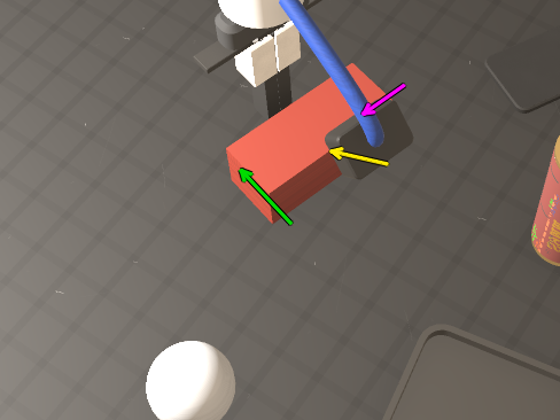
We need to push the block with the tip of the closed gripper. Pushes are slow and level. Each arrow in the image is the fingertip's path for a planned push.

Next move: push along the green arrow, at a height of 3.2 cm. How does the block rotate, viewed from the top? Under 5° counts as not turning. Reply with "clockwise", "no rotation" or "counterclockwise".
clockwise
